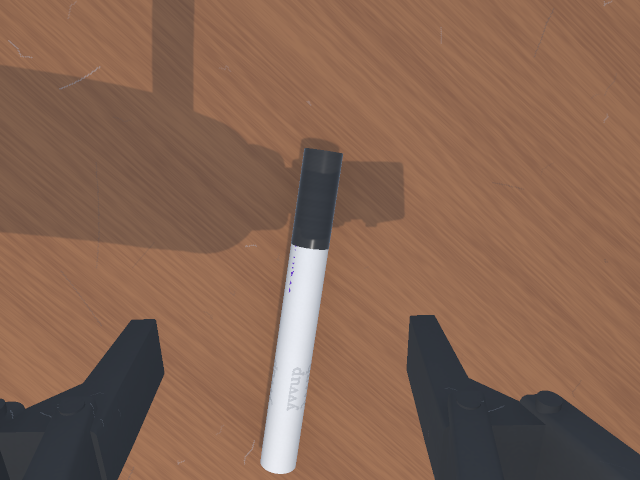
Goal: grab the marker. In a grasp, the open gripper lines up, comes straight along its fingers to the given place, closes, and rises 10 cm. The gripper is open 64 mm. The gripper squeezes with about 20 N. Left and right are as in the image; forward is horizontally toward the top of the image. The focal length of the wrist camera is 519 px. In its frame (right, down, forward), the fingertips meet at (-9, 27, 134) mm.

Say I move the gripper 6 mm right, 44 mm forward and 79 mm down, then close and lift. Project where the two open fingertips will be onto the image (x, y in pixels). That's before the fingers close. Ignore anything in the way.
(231, 172) and (392, 169)

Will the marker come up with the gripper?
No

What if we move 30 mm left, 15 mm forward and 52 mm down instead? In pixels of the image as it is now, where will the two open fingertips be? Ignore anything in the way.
(119, 256) and (300, 254)

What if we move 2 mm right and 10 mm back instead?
(170, 383) and (415, 379)

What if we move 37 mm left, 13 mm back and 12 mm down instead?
(45, 376) and (269, 373)

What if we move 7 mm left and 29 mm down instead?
(166, 315) and (370, 312)
